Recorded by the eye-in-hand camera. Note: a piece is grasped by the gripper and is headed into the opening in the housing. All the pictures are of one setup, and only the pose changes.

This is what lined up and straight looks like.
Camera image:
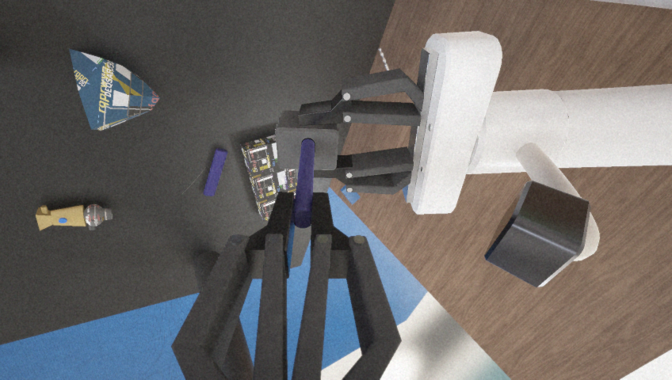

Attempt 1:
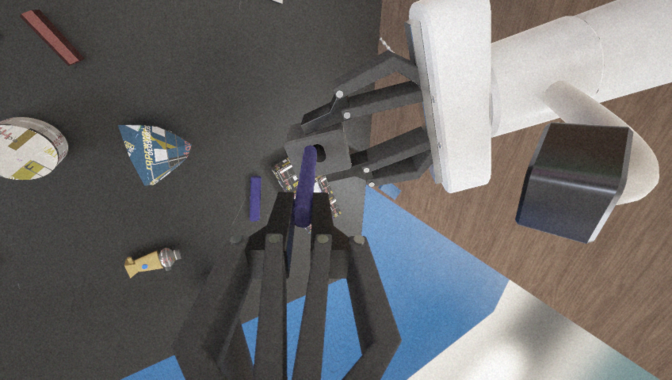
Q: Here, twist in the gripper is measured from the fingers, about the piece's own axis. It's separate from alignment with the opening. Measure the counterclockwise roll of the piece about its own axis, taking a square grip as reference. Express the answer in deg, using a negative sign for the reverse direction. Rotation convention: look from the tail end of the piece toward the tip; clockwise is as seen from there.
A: -0.1
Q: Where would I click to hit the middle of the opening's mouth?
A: x=318, y=153

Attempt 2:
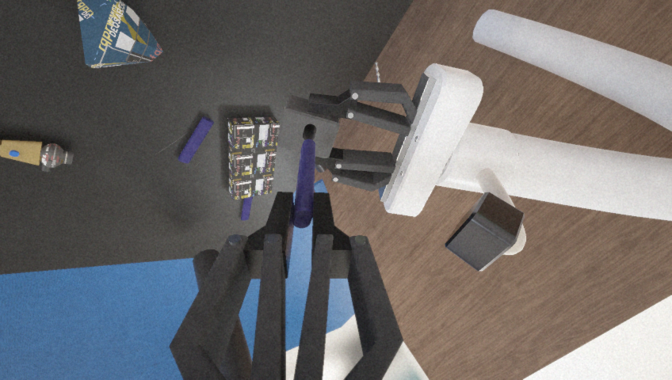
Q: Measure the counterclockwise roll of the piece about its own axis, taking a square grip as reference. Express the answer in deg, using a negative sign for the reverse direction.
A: -14.1
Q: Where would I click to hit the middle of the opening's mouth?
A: x=309, y=132

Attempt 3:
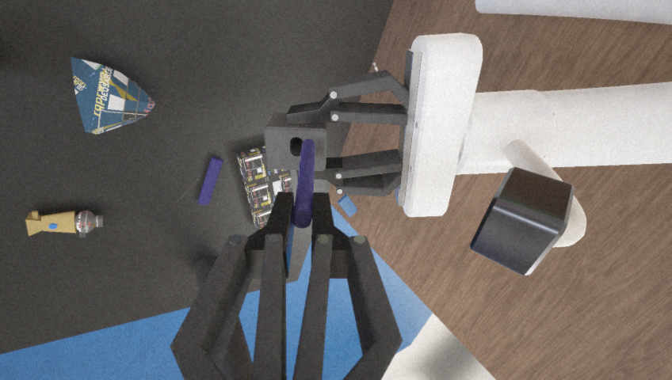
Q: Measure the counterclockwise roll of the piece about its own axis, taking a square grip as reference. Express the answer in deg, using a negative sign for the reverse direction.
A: -9.4
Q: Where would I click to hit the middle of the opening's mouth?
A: x=296, y=147

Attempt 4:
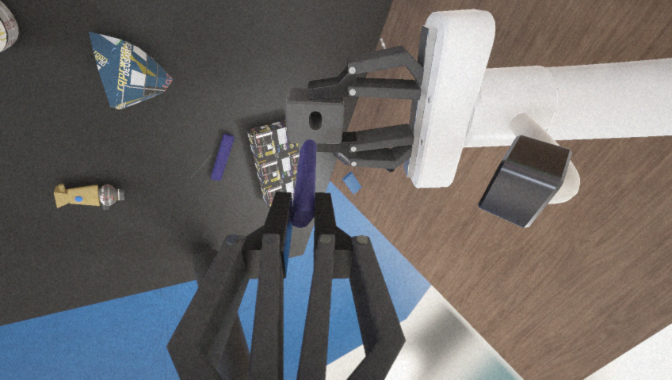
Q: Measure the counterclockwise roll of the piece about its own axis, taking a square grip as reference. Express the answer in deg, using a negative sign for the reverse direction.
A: -29.1
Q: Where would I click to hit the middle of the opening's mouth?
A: x=315, y=120

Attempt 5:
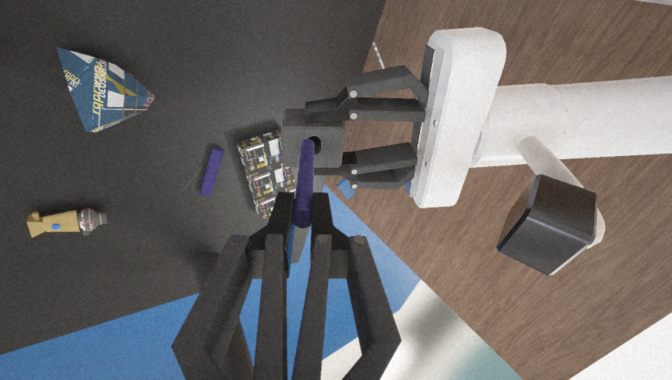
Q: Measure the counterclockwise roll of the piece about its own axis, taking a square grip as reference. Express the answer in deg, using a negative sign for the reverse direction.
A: 0.0
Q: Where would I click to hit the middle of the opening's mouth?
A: x=314, y=145

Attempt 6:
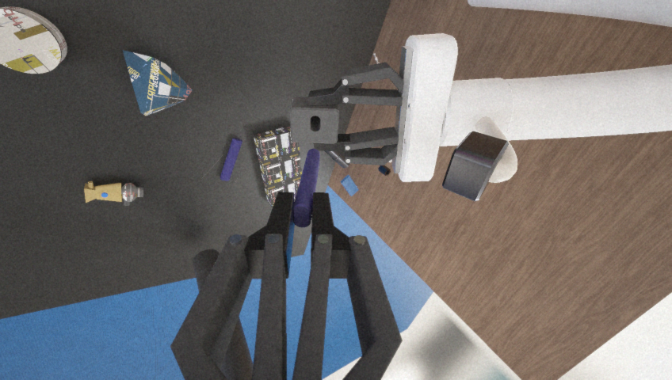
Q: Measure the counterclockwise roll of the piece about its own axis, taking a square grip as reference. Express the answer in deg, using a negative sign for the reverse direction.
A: -0.2
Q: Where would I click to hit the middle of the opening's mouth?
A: x=315, y=123
